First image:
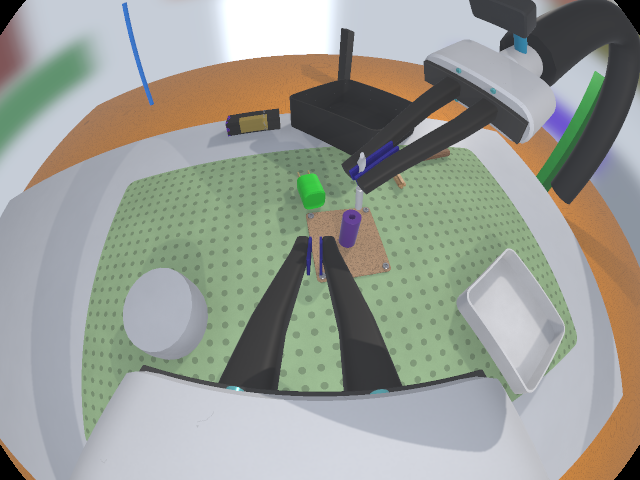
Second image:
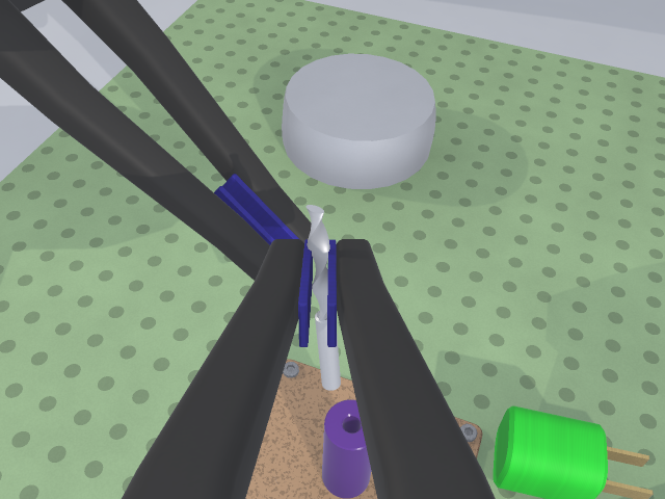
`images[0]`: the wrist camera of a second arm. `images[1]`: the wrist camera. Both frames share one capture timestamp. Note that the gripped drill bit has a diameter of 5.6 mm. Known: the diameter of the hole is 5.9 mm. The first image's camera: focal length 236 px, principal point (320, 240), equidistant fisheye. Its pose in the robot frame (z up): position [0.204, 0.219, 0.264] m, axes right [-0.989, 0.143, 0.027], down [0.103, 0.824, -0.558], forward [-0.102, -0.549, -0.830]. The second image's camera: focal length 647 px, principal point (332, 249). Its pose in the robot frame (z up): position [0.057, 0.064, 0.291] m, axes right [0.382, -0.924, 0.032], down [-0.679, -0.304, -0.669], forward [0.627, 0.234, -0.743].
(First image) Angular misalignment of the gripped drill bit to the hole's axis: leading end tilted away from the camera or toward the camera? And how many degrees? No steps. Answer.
away, 12 deg
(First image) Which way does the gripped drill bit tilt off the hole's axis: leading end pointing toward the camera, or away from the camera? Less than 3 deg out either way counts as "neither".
away
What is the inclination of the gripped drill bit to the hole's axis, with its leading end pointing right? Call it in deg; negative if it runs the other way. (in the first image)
4
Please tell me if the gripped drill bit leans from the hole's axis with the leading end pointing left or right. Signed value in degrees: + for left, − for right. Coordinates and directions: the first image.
-4
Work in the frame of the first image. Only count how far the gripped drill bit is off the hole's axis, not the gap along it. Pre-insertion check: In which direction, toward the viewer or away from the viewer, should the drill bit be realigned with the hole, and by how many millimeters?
Away from the viewer, 6.5 mm
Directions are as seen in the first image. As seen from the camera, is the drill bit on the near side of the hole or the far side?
near
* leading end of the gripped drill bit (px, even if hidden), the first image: (358, 207)
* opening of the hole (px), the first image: (352, 216)
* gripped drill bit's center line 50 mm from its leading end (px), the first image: (361, 167)
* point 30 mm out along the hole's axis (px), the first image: (357, 193)
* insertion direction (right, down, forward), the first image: [-0.03, 0.56, 0.83]
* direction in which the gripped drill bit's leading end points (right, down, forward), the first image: [0.10, 0.39, 0.91]
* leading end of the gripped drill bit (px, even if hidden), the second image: (331, 384)
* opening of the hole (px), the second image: (351, 423)
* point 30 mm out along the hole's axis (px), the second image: (357, 374)
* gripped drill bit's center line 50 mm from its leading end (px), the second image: (318, 248)
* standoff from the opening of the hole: 20.5 mm
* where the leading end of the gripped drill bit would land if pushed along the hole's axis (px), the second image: (329, 417)
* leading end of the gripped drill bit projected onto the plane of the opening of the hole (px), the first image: (354, 222)
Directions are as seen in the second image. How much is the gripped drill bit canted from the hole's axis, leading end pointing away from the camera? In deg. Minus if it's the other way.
-11
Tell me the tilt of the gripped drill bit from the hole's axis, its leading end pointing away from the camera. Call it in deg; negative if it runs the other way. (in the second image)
-11
